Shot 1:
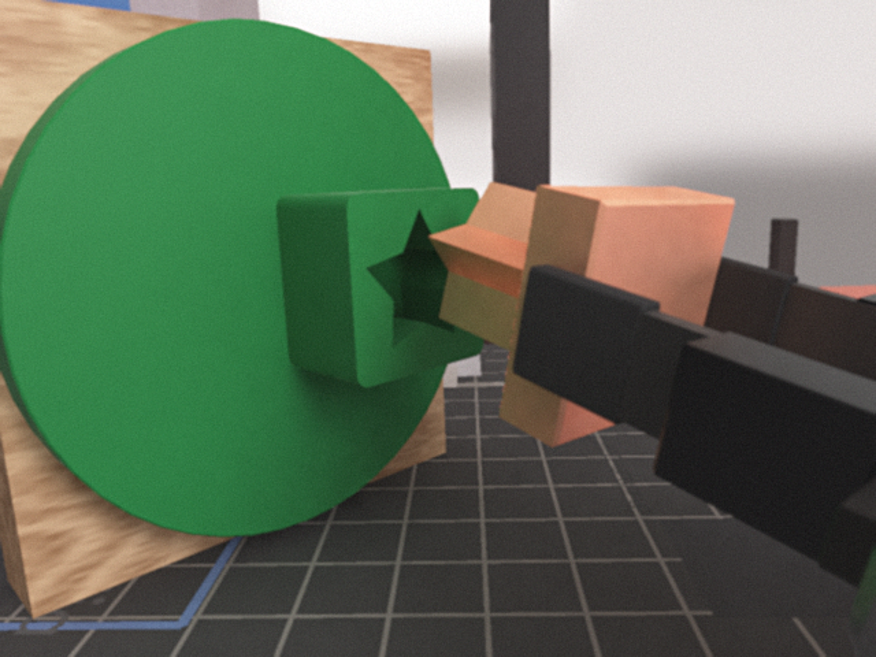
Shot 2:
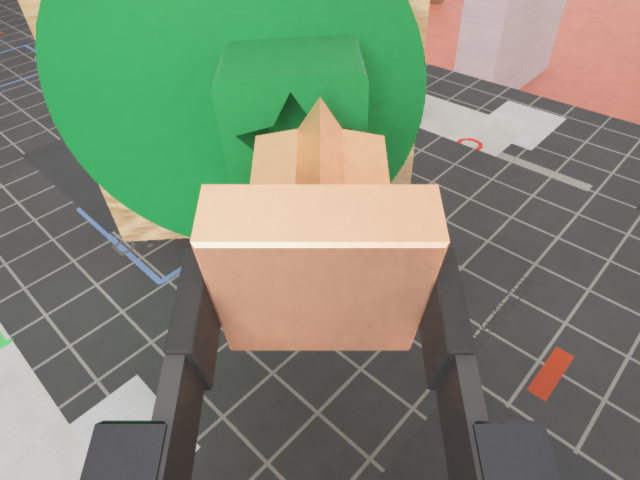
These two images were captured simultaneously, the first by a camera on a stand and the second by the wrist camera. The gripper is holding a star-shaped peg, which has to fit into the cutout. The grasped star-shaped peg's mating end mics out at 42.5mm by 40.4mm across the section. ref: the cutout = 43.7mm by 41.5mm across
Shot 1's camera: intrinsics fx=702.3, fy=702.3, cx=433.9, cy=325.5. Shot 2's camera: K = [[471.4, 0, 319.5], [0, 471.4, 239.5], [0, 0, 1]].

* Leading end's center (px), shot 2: [320, 149]
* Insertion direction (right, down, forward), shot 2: [-0.04, -0.67, 0.74]
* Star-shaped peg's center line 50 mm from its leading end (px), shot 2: [320, 272]
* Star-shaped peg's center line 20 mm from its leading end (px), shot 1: [525, 272]
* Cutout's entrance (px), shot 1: [422, 282]
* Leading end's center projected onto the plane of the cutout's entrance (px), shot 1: [442, 252]

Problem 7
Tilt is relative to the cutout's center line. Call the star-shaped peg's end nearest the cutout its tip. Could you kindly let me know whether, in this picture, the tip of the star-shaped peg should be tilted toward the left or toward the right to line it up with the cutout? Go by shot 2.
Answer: The tip should be tilted toward the left.

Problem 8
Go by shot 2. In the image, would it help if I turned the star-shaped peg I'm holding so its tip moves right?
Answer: No

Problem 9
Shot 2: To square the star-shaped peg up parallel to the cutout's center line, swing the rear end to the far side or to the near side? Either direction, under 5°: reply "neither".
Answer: Near side
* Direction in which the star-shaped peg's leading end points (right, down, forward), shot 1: [-0.65, -0.32, 0.69]
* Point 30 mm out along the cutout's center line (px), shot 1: [494, 291]

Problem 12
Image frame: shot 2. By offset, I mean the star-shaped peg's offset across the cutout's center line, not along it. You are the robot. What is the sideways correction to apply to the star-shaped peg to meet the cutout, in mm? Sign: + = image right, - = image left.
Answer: -8.8 mm

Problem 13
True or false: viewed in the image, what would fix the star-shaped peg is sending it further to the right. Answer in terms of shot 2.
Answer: False

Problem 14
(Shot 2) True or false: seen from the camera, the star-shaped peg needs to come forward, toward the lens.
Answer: False

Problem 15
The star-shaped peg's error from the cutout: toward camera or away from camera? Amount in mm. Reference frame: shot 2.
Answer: Toward camera, 8.7 mm.
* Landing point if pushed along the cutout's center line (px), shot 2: [318, 127]
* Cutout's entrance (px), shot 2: [295, 149]
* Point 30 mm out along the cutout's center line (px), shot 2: [295, 197]

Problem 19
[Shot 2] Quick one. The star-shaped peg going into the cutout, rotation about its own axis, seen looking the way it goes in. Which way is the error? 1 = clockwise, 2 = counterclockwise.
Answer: 1

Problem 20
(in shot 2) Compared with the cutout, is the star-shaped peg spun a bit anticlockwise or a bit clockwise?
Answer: clockwise
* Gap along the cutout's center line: 15.0 mm
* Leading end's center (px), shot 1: [476, 255]
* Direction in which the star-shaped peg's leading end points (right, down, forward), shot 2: [0.00, -0.80, 0.60]
